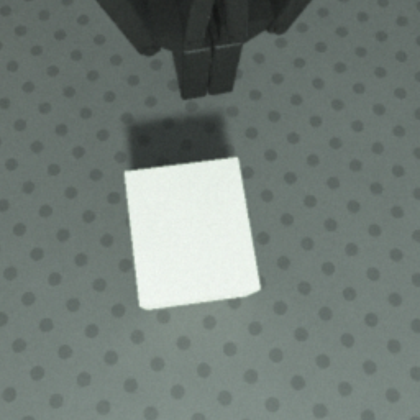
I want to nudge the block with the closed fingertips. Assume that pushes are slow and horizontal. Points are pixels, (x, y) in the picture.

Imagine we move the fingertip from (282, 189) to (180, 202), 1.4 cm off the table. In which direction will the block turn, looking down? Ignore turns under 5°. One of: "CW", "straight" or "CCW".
CCW
